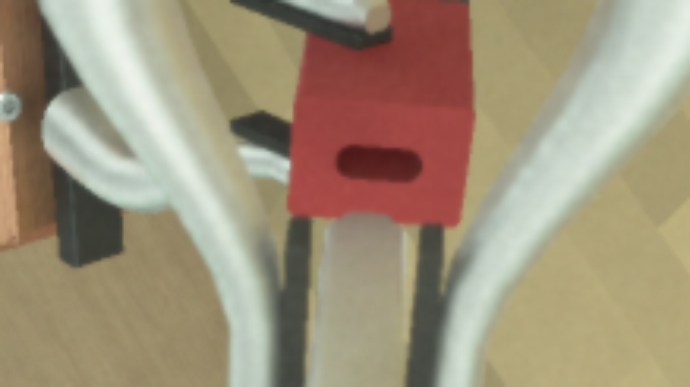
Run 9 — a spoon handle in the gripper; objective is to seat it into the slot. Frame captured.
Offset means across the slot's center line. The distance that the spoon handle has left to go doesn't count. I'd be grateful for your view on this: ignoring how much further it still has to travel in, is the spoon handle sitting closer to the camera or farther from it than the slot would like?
farther
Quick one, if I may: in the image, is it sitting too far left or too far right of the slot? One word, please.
left
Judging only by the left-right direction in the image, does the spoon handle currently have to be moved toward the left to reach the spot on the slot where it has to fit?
No
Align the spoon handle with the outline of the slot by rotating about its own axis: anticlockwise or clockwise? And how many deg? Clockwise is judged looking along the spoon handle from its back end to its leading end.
Clockwise, 1 degree
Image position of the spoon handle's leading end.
(366,220)
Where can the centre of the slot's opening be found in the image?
(378,164)
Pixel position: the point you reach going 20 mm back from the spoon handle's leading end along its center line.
(360,306)
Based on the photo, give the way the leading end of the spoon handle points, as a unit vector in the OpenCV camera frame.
[0.10, -0.63, 0.77]
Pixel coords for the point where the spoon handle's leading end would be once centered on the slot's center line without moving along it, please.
(376,202)
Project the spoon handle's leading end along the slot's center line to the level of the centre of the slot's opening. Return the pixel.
(369,182)
